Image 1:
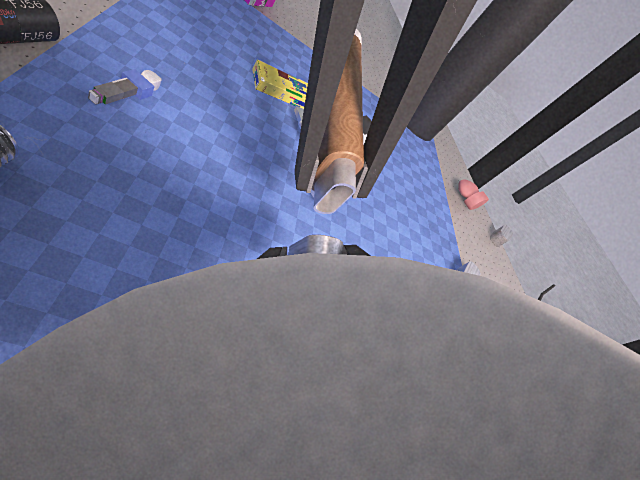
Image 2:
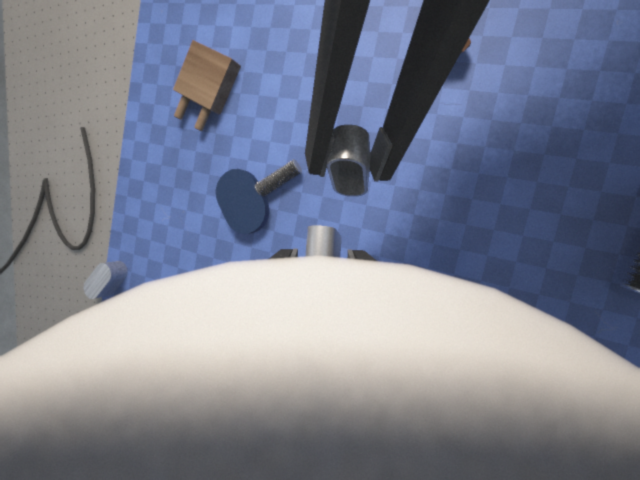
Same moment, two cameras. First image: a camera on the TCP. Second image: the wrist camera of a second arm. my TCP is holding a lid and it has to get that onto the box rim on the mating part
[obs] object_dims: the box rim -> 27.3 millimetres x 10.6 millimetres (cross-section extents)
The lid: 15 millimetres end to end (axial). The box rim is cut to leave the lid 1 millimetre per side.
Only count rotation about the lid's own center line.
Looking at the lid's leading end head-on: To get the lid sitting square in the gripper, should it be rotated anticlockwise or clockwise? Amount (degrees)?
24.2 degrees clockwise
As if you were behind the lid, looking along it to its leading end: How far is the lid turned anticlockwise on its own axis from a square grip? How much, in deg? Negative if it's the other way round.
-24.2
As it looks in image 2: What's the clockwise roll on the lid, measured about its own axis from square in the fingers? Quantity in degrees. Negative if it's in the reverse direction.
-24.2
